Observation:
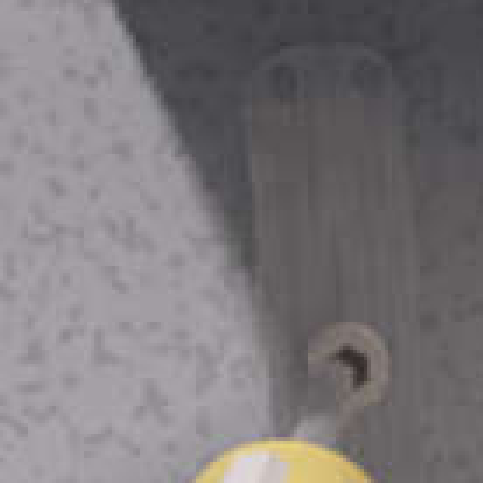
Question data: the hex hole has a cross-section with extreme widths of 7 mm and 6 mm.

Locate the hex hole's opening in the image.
[348, 370]

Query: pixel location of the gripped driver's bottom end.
[335, 378]

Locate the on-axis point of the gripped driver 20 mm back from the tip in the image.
[323, 421]

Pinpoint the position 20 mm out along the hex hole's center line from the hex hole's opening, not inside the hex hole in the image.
[353, 389]

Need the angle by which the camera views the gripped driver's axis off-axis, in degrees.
16.3 degrees

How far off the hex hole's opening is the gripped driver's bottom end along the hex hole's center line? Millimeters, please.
Can't tell exactly from nearly end-on: probably 0 to 22 mm. A side view would help.

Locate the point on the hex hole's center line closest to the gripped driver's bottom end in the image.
[350, 374]

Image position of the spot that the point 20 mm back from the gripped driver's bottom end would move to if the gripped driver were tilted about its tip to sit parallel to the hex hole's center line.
[339, 399]

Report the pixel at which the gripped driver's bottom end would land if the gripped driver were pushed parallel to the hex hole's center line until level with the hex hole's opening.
[334, 374]

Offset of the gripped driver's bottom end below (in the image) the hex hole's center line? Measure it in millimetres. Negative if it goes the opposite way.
0.6

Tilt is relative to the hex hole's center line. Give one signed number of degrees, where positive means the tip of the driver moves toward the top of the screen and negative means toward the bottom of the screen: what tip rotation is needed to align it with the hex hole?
-8.2

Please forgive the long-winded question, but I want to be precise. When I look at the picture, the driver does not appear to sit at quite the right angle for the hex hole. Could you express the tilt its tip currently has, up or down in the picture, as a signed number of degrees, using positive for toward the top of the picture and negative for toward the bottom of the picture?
+8.2°

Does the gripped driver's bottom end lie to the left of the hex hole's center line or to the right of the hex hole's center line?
left

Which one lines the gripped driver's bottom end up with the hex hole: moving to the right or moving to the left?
right

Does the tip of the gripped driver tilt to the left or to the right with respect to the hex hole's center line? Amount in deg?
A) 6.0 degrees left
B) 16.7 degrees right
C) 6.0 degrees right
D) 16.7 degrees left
C

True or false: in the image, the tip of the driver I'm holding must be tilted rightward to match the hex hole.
False

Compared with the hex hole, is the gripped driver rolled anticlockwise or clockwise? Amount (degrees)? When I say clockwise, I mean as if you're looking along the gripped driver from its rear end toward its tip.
clockwise, 1.5 degrees
